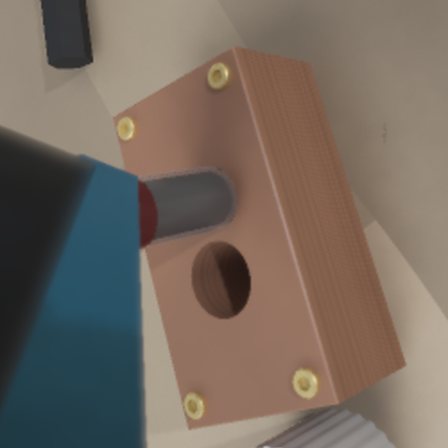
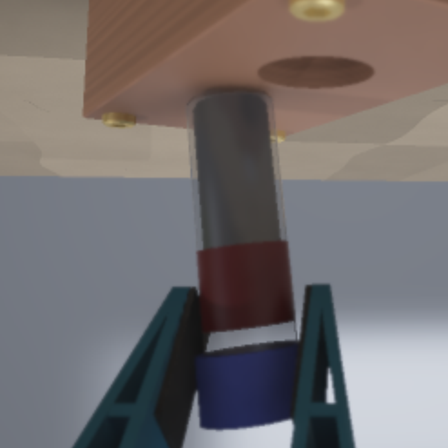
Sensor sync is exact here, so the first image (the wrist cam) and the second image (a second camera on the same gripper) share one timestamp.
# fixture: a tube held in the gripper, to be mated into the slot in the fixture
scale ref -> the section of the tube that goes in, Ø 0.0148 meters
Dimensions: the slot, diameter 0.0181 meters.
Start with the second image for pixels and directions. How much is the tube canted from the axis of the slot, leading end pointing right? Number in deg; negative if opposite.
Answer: -6

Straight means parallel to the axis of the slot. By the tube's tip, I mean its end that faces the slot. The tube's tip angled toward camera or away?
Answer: away

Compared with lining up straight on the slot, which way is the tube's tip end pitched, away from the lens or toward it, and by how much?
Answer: Away from the lens, 2°

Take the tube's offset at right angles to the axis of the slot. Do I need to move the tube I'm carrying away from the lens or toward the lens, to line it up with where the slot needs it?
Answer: I need to move it toward the lens.

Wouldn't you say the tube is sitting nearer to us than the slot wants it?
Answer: No

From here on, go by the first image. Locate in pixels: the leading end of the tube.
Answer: [215, 197]

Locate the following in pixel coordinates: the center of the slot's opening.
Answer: [220, 279]

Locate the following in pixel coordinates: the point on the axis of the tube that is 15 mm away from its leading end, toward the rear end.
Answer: [169, 206]

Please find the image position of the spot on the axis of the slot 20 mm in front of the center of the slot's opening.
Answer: [159, 292]

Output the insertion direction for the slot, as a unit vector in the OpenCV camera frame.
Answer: [0.60, 0.02, 0.80]

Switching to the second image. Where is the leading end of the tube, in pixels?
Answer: [229, 98]

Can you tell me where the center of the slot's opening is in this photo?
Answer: [316, 73]

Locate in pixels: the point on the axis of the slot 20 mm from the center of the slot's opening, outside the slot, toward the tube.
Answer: [317, 203]

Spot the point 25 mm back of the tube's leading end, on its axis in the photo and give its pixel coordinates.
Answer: [242, 245]

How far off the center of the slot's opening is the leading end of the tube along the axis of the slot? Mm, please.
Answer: 0.8 mm

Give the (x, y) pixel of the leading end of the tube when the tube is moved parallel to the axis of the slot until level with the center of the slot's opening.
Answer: [229, 94]

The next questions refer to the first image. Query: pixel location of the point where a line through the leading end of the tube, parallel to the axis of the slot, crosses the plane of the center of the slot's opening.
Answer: [218, 197]
